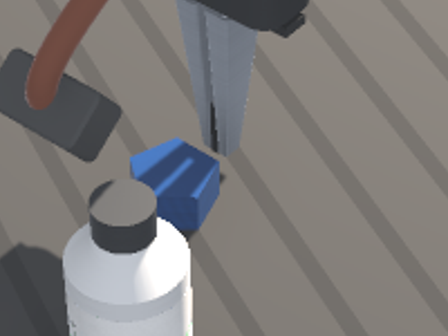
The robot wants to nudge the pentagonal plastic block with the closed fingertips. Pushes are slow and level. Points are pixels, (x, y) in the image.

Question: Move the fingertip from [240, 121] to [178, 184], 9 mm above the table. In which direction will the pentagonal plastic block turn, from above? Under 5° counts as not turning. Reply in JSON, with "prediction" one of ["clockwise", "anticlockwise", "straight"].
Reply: {"prediction": "straight"}
